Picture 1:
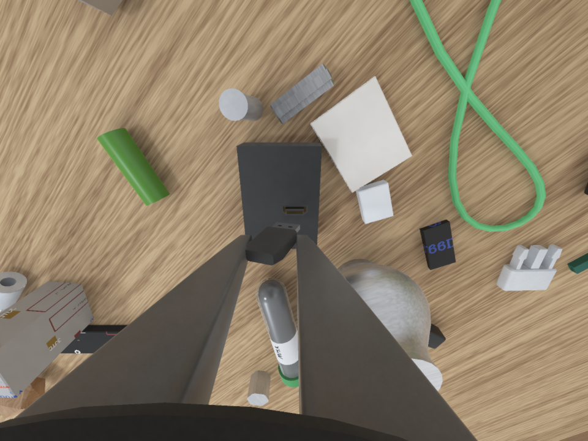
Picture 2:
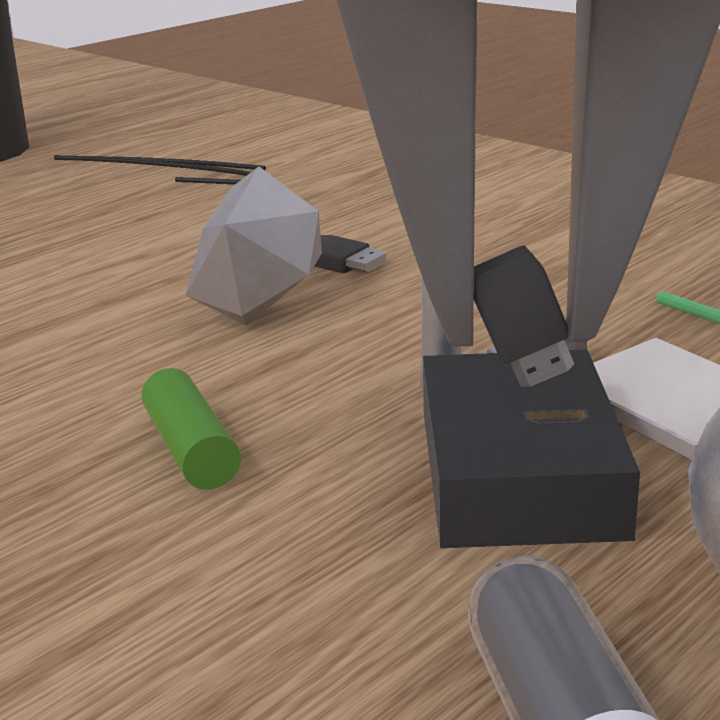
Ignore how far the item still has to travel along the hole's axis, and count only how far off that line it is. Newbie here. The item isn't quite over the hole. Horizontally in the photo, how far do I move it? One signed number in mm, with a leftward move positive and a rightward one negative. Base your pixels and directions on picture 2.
-3 mm
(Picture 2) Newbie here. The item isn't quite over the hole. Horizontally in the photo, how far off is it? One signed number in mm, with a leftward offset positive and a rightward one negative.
+3 mm
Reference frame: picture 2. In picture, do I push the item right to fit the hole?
Yes
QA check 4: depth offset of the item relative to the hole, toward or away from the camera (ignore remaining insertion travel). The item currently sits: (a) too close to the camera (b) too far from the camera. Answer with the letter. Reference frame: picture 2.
a
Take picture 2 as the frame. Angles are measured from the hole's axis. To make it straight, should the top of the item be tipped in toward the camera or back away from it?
It should be tipped 4 degrees back away from the camera.
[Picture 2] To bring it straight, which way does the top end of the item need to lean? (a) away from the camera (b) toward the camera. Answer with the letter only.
a
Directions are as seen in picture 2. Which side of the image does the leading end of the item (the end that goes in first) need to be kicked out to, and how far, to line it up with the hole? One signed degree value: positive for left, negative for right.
22°
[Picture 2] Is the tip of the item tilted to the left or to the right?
The tip is tilted to the right.
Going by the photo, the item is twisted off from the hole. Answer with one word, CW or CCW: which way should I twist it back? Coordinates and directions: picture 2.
CW
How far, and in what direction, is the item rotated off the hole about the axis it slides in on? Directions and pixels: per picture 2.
3 degrees counterclockwise
